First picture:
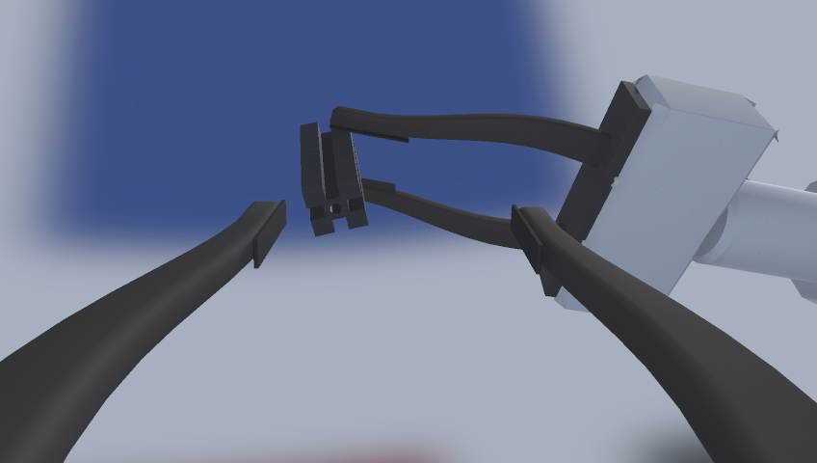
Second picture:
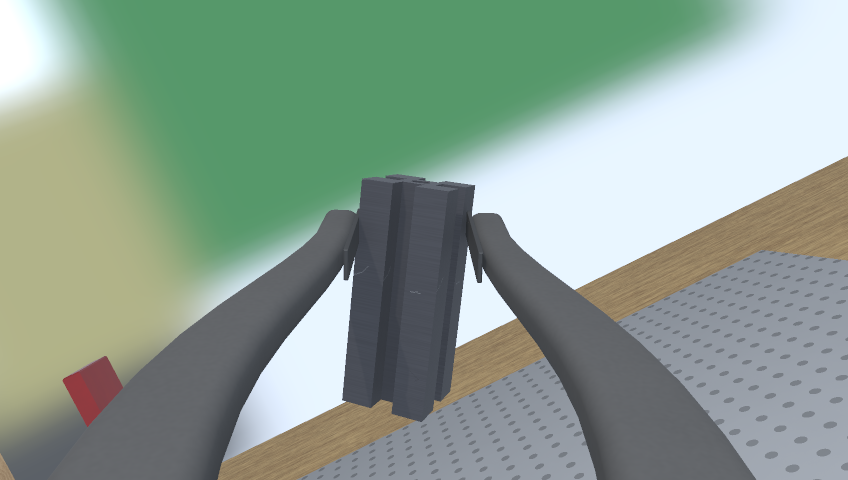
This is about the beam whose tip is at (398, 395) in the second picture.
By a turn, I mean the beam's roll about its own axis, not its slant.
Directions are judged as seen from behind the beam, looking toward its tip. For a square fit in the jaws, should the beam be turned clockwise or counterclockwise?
Counterclockwise
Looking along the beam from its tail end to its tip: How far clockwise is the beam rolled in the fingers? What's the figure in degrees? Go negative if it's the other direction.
22
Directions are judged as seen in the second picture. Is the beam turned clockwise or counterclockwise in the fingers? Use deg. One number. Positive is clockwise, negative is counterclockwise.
22
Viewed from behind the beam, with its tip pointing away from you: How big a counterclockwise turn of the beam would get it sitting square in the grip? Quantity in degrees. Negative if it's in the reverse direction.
22
